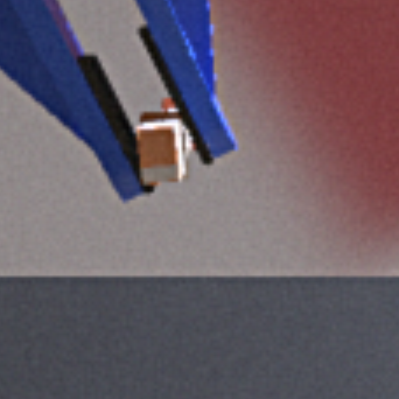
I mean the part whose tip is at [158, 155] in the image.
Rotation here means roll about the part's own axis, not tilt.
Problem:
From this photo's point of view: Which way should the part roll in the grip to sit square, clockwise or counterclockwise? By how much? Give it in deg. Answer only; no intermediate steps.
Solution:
Counterclockwise, 20°

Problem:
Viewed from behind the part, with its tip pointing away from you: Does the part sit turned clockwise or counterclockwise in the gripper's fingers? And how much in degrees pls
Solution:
Counterclockwise, 20°

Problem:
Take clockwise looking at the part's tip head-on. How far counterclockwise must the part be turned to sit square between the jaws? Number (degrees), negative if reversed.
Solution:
20

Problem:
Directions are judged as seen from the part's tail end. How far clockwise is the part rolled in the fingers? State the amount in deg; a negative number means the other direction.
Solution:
-20
